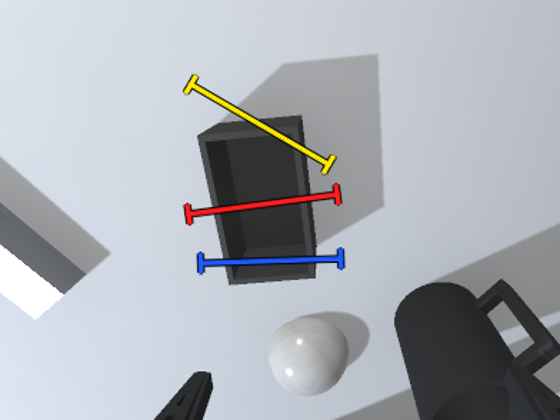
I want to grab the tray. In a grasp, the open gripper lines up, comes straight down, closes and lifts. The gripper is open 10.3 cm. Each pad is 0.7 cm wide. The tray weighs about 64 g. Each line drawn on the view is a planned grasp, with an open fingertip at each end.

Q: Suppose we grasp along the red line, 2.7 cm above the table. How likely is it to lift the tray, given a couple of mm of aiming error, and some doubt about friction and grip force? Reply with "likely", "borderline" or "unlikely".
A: likely
